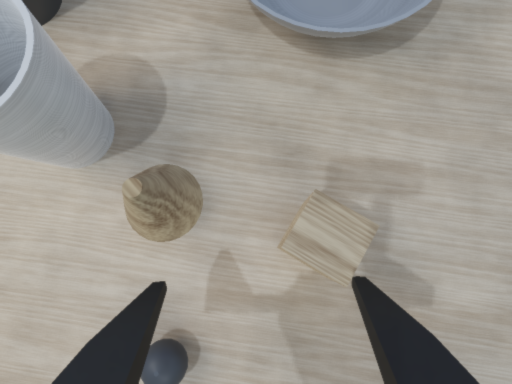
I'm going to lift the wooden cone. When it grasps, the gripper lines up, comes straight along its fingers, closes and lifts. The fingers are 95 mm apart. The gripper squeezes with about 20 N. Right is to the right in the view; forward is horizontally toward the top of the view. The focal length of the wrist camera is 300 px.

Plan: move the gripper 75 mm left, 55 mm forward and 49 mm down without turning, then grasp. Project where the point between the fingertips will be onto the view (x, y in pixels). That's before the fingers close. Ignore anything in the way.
[154, 194]

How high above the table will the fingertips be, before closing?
26 mm

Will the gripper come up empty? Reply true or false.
false
